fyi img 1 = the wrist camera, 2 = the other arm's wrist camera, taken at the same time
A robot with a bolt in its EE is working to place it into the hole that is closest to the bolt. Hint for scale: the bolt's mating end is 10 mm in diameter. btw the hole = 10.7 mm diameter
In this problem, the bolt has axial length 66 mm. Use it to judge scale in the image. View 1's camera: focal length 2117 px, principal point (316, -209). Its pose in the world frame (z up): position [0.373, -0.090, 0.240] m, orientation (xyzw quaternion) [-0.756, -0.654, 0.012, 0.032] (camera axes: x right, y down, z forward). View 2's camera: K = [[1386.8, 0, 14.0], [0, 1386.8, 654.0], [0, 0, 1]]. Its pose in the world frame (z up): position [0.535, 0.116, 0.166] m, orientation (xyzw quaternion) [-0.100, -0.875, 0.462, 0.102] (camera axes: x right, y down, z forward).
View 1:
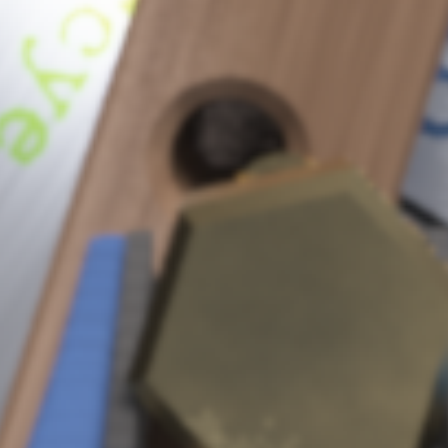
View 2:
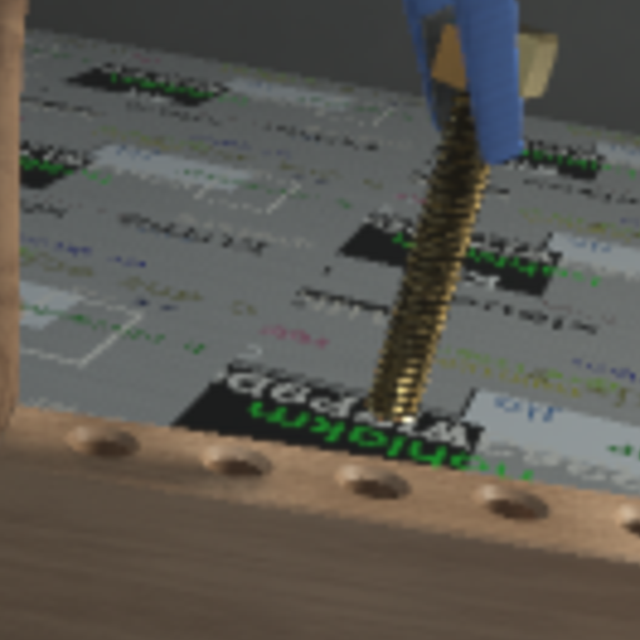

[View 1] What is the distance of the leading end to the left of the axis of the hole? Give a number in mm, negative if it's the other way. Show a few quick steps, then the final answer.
Leading end at (286, 213), hole at (228, 159)
Gap along the axis ≈ 16.9 mm
Pushed straight in, it lands at (284, 187)
Its miss has a component of 56.2 px to the right
Scale that way ≈ 11.34 px/mm
Offset = 56.2 / 11.34 = 5.0 mm
=> -5.0

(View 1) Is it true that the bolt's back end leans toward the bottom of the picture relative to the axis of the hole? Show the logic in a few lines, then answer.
Leading end at (286, 213)
50 mm back along its center line: (296, 299)
If it were straight, that would be at (294, 333)
The difference has a component of 34.6 px toward the top of the picture
At about 17.7 px/mm, that's 34.6 / 17.7 = 2.0 mm
Its back end leans asin(2.0 / 50) = 2° that way, so its leading end points toward the bottom of the picture
=> no

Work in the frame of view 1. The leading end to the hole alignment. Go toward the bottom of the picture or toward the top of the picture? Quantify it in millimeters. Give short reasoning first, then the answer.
Leading end at (286, 213), hole at (228, 159)
Gap along the axis ≈ 16.9 mm
Pushed straight in, it lands at (284, 187)
Its miss has a component of 28.5 px toward the bottom of the picture
Scale that way ≈ 11.33 px/mm
Offset = 28.5 / 11.33 = 2.5 mm
=> 2.5 mm up
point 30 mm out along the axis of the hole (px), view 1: (221, 204)
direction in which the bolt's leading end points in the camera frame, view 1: [-0.03, 0.10, 0.99]
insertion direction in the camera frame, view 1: [-0.02, 0.06, 1.00]
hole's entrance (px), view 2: (373, 482)
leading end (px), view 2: (390, 411)
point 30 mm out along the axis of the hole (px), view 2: (410, 334)
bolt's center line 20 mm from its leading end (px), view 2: (421, 307)
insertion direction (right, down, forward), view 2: [-0.09, 0.83, 0.55]
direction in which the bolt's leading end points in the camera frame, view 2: [-0.12, 0.83, 0.55]
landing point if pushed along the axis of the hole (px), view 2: (369, 493)
